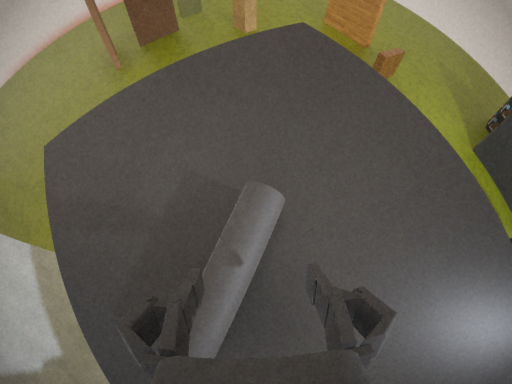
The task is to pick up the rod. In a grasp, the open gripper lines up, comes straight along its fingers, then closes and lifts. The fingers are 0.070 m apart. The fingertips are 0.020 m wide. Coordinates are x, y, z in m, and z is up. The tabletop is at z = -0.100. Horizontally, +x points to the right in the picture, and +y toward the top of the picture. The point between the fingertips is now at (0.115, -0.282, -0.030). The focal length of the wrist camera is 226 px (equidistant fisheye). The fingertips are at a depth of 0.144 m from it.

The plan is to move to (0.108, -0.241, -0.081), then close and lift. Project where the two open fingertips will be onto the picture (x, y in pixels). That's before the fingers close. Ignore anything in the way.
(209, 236) and (284, 234)

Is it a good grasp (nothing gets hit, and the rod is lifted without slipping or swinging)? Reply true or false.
false

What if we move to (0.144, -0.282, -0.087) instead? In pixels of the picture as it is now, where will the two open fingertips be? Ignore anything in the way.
(247, 281) and (322, 276)

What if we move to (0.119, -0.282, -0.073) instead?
(218, 281) and (300, 277)
